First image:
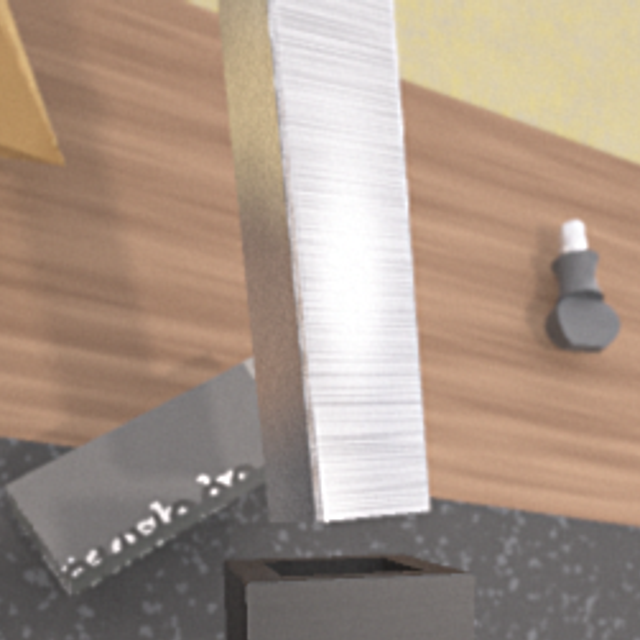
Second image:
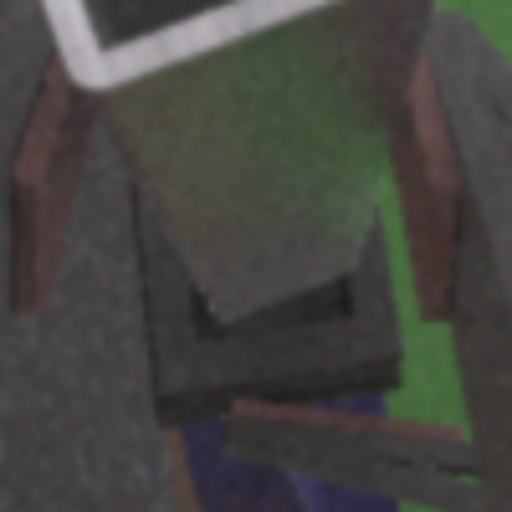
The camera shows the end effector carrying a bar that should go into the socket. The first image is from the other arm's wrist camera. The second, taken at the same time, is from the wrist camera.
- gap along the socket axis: 7.9 mm

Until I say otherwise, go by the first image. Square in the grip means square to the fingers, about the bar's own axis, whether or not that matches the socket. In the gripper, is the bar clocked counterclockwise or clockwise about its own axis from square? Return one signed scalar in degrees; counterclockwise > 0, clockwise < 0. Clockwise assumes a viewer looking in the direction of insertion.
23
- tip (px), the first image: (347, 516)

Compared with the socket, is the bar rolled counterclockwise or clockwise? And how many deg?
13 degrees counterclockwise
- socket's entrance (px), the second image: (264, 249)

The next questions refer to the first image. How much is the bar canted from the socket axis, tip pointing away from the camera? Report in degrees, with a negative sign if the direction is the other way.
-1
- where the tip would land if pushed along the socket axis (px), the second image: (262, 236)
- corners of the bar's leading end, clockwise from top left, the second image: (166, 182), (304, 127), (360, 267), (219, 326)
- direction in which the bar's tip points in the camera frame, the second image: [-0.01, 0.35, 0.94]
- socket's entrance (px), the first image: (337, 565)
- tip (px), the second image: (262, 224)
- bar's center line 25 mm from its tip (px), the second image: (258, 195)
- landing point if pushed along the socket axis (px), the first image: (348, 565)
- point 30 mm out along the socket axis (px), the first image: (334, 373)
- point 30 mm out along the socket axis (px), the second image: (267, 201)
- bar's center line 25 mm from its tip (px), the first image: (333, 356)

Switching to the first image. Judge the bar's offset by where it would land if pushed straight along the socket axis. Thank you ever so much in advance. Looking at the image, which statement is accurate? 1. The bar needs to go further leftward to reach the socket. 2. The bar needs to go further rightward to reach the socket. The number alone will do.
1

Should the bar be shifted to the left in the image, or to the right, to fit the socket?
It should be shifted to the left.
